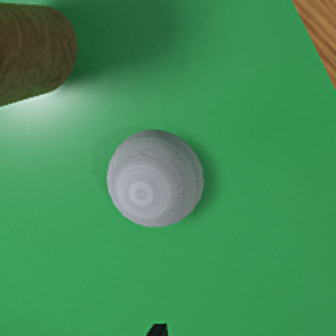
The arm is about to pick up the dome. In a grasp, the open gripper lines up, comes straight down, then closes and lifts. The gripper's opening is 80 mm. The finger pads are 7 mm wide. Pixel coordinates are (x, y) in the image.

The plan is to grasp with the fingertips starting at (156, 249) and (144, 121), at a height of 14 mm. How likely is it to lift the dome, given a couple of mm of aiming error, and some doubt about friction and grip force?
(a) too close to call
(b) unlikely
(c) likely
a
